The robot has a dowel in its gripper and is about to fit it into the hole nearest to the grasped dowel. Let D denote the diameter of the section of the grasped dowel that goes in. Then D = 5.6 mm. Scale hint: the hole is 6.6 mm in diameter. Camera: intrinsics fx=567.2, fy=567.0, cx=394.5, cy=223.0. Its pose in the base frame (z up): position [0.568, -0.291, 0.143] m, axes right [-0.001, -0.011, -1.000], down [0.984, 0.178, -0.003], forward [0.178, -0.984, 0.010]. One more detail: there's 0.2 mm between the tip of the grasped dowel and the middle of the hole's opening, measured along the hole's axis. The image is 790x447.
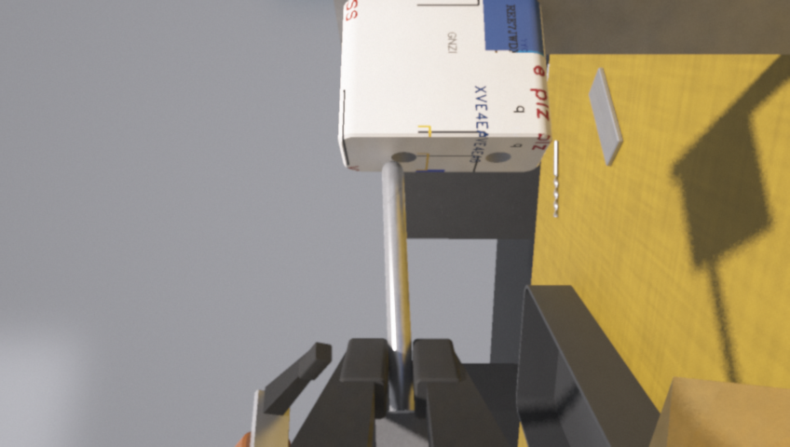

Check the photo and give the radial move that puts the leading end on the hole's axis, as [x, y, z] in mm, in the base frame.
[-1.2, 2.3, -3.0]

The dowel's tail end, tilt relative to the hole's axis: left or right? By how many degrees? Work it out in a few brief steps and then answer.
Leading end at [392, 162]
50 mm back along its center line: [400, 358]
If it were straight, that would be at [390, 358]
The difference has a component of 9.5 px right
At about 4.28 px/mm, that's 9.5 / 4.28 = 2.2 mm
Its tail end leans asin(2.2 / 50) = 3° that way, so its leading end points left
Answer: Right, 3°

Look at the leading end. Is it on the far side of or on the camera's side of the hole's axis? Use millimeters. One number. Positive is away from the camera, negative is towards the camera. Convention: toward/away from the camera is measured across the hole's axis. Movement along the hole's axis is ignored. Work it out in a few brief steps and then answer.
Leading end at [392, 162], hole at [403, 157]
Gap along the axis ≈ 0.2 mm
Pushed straight in, it lands at [392, 161]
Its miss has a component of 4.2 px away from the camera
Scale that way ≈ 1.61 px/mm
Offset = 4.2 / 1.61 = 2.6 mm
Answer: +2.6

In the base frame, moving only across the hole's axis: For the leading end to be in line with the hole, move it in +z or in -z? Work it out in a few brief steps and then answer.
Move right ≈ 3.0 mm, along [0.00, -0.01, -1.00]
Move away from the camera ≈ -2.6 mm, along [0.47, -0.88, 0.01]
z: 3.0 × -1.0 + -2.6 × 0.01 = -3.0 mm
Answer: -z

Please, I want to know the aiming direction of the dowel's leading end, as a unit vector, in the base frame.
[-0.88, -0.47, 0.04]

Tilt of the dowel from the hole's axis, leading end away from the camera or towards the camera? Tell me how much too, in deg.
0°

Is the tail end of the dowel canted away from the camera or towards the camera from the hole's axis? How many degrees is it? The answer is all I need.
0°
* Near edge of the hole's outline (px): [404, 151]
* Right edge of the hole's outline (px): [416, 157]
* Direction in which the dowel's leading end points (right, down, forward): [-0.04, -0.95, 0.31]
